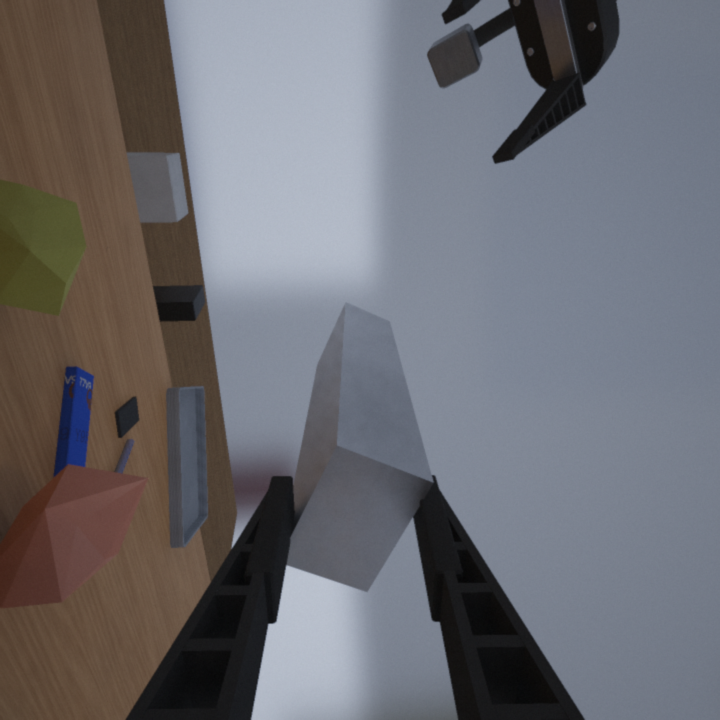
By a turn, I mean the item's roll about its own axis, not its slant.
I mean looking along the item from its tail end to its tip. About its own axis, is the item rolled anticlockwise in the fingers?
no
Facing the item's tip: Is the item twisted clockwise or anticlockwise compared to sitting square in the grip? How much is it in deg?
24 degrees anticlockwise
